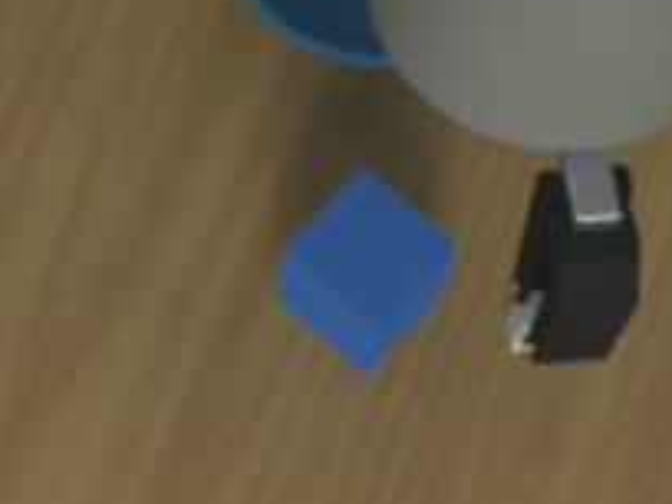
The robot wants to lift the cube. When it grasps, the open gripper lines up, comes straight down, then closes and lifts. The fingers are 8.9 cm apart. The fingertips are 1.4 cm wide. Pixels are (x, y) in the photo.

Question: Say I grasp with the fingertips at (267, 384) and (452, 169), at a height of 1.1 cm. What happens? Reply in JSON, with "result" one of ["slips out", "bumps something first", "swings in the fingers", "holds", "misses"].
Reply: {"result": "holds"}
